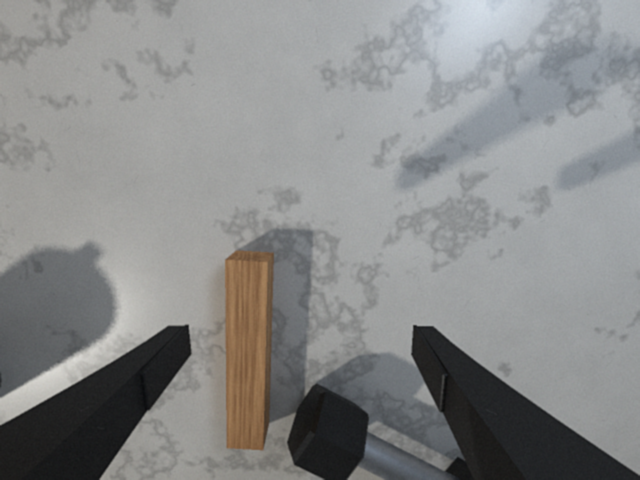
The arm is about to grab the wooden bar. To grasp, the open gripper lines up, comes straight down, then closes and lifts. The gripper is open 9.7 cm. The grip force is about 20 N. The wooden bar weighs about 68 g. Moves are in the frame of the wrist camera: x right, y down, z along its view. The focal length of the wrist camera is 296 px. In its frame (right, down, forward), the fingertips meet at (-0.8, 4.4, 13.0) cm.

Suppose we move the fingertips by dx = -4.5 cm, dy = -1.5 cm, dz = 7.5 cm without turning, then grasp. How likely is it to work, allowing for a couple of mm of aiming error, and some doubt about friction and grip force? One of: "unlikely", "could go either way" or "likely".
likely

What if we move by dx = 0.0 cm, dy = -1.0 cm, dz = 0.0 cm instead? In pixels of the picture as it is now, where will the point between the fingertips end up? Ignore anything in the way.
(300, 317)

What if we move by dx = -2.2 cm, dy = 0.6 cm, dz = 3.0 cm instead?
(264, 331)

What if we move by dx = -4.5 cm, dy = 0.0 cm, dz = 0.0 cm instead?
(198, 339)

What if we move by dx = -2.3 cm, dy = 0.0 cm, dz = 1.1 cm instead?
(254, 331)

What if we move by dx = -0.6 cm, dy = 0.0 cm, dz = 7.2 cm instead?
(298, 303)

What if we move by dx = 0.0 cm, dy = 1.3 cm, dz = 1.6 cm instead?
(302, 354)

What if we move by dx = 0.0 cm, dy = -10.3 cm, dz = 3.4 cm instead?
(304, 131)

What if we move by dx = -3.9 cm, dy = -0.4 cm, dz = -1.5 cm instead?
(196, 342)
